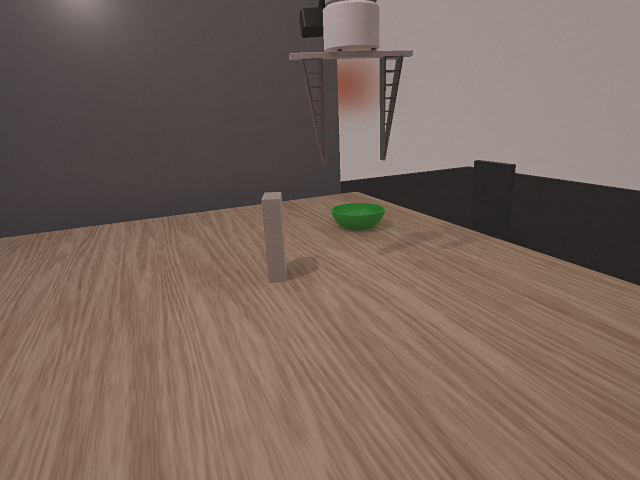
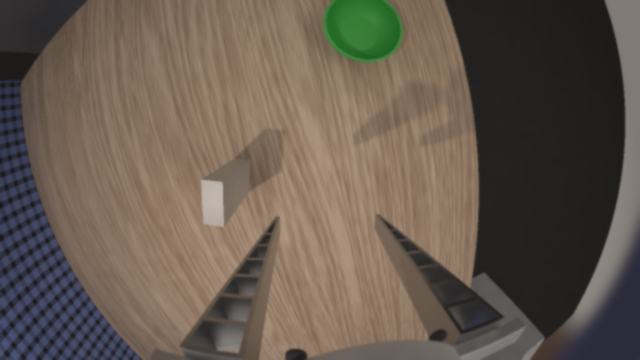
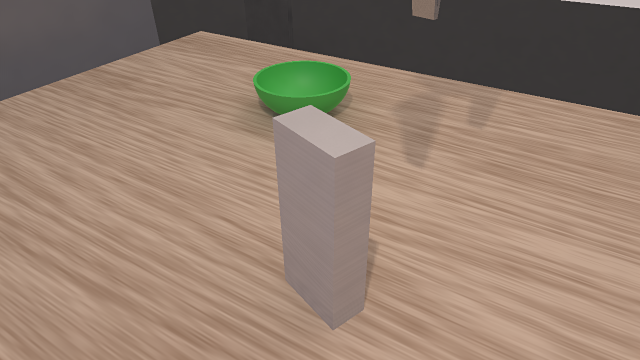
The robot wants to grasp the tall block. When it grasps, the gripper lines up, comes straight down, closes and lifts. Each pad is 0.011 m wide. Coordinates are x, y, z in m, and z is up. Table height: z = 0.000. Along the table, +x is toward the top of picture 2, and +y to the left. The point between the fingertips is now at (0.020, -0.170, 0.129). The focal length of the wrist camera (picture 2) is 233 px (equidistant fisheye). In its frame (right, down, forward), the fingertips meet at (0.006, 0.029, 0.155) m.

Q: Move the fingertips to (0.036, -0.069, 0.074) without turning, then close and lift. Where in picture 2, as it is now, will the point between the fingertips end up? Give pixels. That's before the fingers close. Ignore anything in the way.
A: (213, 180)

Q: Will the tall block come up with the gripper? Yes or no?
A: Yes
